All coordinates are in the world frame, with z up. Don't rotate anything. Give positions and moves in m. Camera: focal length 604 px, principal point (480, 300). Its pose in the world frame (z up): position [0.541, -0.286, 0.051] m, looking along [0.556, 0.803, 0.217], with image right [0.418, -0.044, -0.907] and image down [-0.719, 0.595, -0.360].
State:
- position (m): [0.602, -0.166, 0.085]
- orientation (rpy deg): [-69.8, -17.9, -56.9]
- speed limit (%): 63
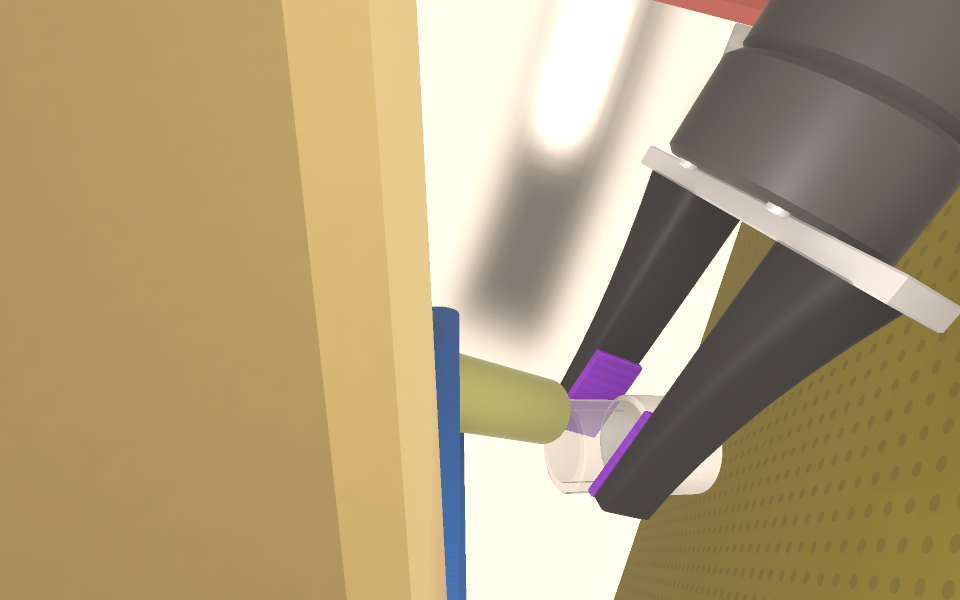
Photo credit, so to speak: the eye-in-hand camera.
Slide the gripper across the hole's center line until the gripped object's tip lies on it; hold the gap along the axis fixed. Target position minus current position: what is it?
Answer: [-0.006, 0.009, -0.001]
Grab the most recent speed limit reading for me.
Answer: 63%
